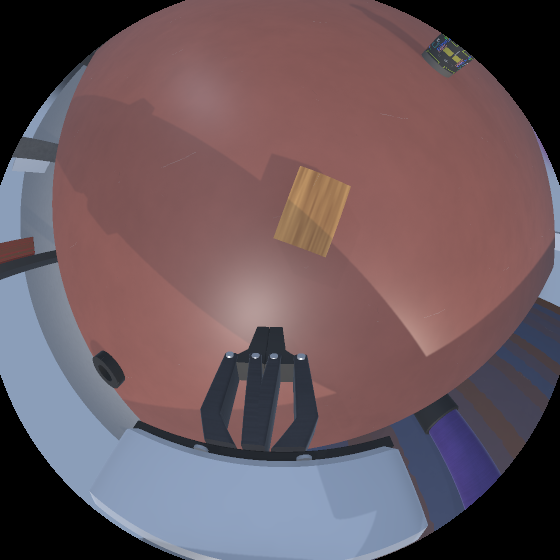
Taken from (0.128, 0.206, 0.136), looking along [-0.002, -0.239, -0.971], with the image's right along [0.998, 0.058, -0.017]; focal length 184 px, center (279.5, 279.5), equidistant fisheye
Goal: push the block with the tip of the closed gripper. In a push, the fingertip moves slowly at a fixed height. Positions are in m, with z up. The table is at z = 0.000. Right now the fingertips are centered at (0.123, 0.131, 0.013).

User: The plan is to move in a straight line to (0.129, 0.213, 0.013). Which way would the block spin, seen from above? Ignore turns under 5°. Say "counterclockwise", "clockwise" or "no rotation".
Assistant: clockwise

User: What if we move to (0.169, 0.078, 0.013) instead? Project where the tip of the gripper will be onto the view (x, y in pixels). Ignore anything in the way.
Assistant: (318, 384)

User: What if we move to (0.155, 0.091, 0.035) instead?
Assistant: (307, 392)
